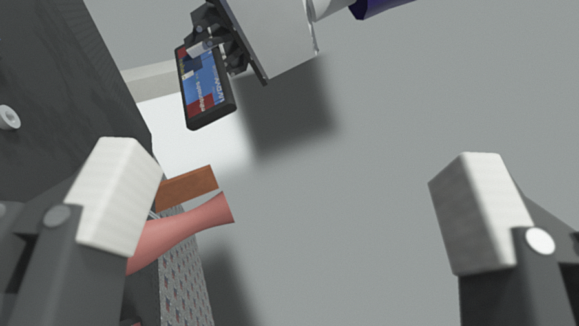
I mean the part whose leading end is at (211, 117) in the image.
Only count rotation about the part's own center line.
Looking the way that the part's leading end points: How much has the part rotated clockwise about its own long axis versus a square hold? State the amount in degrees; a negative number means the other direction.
0.8
